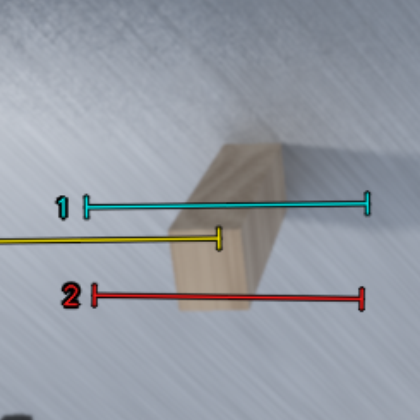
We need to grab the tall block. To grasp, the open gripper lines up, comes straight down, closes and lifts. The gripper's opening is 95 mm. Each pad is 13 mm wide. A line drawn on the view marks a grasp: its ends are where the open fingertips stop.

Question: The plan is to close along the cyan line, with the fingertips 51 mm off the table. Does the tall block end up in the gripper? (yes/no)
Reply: yes
